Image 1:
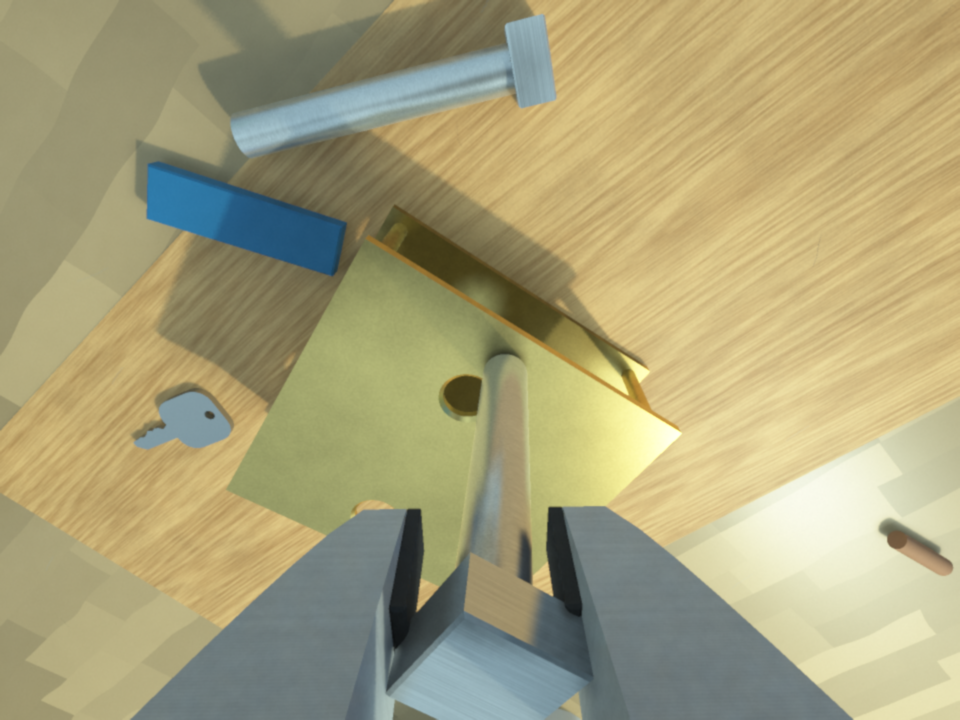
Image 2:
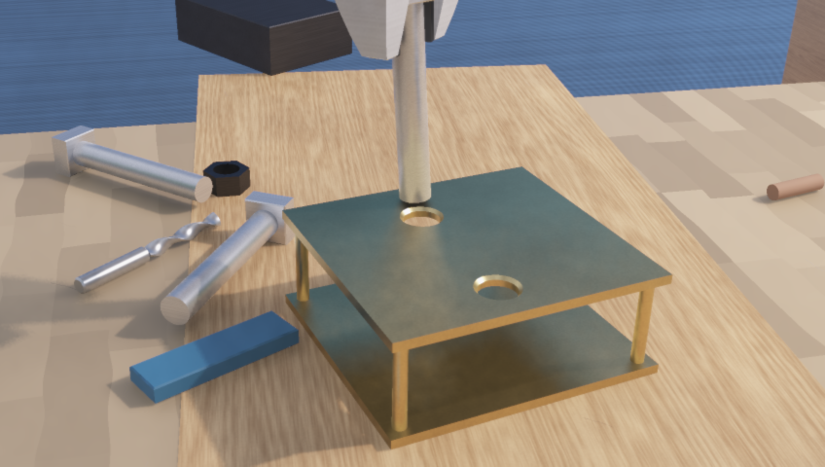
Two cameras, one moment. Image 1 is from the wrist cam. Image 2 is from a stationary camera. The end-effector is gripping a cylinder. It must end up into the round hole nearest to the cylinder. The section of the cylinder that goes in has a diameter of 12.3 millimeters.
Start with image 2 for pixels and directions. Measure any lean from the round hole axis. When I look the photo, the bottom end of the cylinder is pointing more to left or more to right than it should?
right
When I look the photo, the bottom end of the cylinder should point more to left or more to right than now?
left
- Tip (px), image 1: (505, 374)
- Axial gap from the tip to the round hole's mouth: 0.0017 m
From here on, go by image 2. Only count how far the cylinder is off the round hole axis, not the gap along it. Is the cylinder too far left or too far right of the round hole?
left
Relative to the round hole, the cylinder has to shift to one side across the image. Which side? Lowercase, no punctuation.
right
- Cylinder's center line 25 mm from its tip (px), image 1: (502, 422)
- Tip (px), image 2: (415, 196)
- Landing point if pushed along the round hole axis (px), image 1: (505, 371)
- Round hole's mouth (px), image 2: (421, 216)
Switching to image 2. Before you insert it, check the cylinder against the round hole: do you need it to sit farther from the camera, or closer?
Closer
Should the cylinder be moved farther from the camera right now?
No
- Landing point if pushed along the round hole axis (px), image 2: (415, 200)
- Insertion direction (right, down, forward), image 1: [0.02, -0.46, 0.89]
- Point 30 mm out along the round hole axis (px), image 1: (459, 467)
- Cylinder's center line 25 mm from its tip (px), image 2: (412, 136)
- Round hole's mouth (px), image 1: (467, 398)
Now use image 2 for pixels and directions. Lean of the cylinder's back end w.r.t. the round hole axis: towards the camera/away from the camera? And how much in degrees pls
0°
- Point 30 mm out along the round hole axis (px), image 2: (423, 142)
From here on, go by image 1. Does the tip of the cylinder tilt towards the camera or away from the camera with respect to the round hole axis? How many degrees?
3° away
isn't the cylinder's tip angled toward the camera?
no
